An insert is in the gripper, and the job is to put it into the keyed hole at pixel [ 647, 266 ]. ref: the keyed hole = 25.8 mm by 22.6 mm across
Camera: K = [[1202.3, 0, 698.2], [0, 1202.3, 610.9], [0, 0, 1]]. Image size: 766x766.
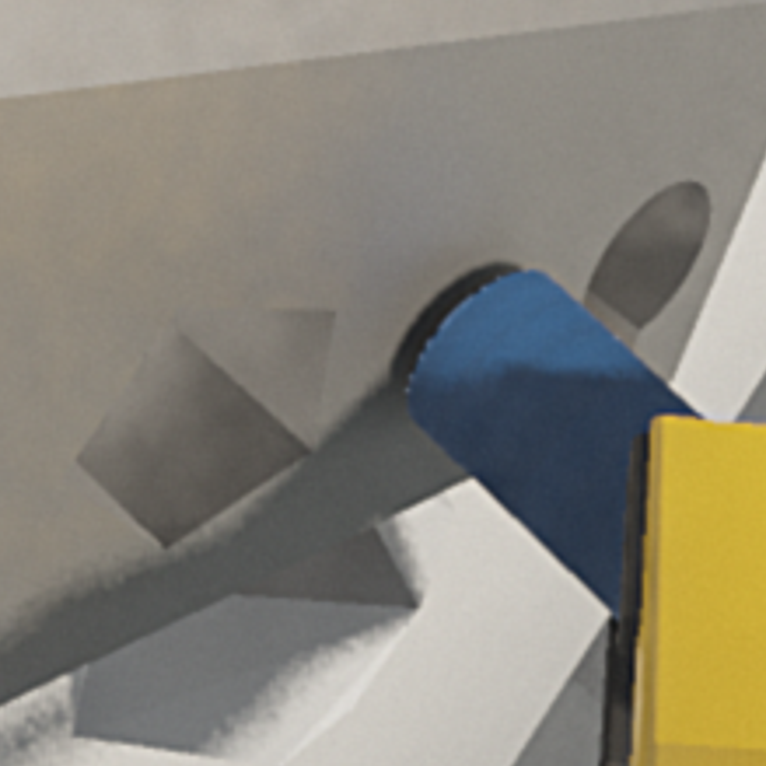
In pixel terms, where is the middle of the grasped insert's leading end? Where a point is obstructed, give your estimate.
[481, 349]
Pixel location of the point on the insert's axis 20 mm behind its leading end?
[621, 480]
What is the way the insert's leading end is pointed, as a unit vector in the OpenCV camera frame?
[-0.71, -0.68, 0.17]
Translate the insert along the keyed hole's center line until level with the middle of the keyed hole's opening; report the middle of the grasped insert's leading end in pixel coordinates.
[462, 333]
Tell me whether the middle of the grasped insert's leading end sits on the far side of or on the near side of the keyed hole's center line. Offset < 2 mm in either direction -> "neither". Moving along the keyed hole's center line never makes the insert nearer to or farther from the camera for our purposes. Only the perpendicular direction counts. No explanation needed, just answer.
near side
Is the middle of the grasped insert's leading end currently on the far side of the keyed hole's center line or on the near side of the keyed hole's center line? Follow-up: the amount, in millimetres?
near side, 24.5 mm
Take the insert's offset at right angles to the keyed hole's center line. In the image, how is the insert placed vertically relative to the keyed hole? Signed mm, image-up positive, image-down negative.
-18.1 mm
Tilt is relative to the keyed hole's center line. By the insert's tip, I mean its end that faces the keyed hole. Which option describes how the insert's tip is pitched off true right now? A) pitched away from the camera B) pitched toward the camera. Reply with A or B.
B
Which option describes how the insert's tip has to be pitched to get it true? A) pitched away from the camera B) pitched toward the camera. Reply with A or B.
A
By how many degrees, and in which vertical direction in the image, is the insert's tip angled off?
4° up
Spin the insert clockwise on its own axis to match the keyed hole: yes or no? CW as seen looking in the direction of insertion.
yes
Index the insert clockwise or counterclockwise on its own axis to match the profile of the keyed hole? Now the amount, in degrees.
clockwise, 20°
